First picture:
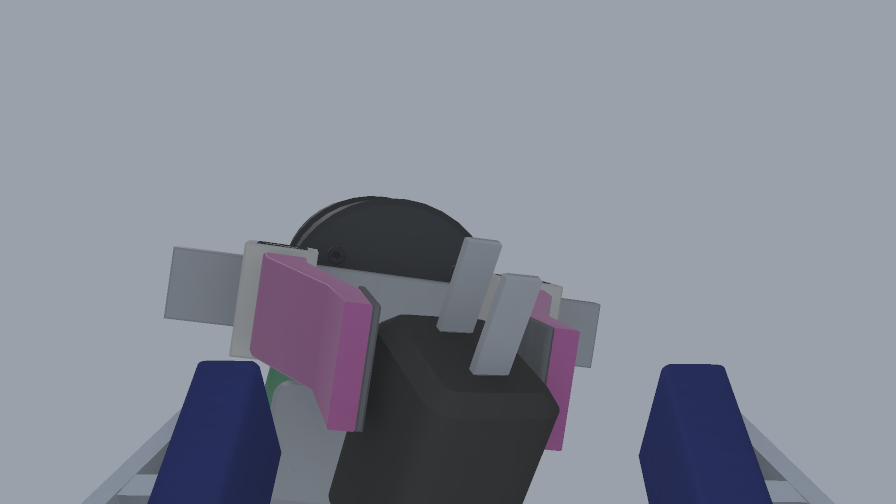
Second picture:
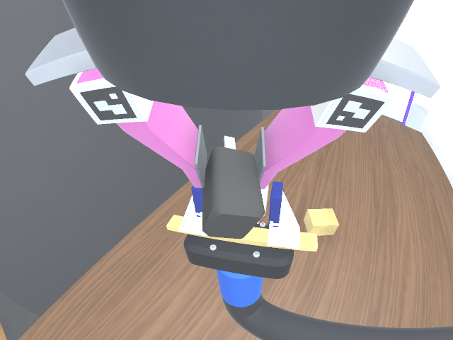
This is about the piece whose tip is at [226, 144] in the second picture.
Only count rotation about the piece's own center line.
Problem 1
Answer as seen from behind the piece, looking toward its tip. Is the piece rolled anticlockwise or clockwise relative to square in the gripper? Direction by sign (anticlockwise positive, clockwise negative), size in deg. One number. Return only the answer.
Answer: -16.9
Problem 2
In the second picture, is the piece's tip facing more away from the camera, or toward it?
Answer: away
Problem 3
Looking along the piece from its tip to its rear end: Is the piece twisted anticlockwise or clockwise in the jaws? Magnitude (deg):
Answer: anticlockwise, 16.9°
